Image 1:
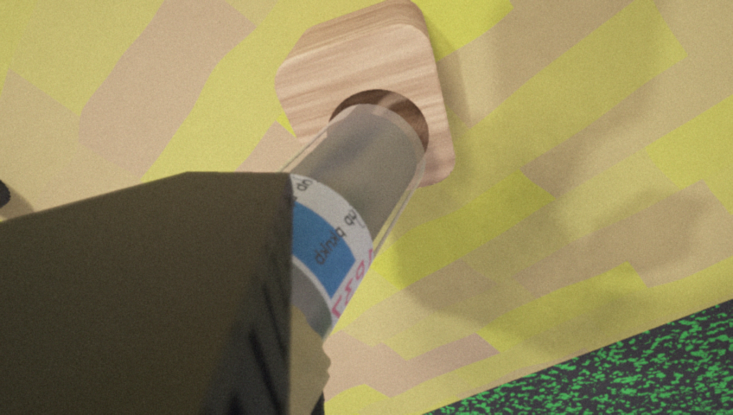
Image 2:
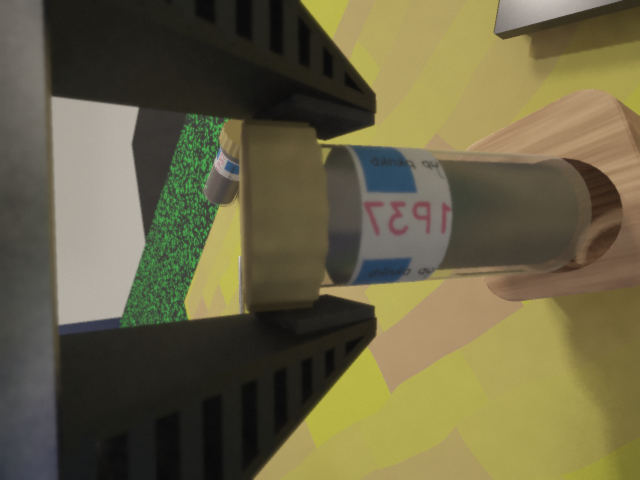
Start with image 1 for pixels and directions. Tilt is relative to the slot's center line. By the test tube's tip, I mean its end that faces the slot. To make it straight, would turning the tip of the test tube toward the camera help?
No

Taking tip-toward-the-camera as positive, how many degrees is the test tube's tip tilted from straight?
3.0 degrees

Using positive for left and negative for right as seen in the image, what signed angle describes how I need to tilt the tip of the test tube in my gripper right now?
21.0°

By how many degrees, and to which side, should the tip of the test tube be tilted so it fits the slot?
21.0° to the left

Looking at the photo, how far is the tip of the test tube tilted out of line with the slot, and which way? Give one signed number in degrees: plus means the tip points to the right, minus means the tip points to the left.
21.0°
